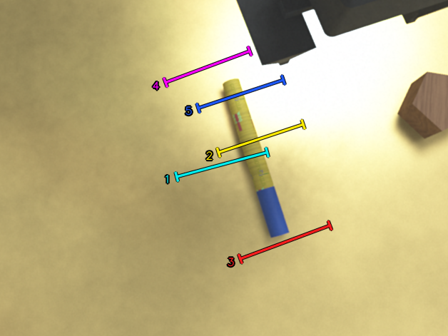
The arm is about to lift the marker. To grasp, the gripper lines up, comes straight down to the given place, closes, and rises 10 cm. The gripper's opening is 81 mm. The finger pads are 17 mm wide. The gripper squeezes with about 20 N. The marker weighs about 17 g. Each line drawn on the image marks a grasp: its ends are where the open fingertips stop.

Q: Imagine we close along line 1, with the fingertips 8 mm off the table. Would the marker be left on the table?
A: No.
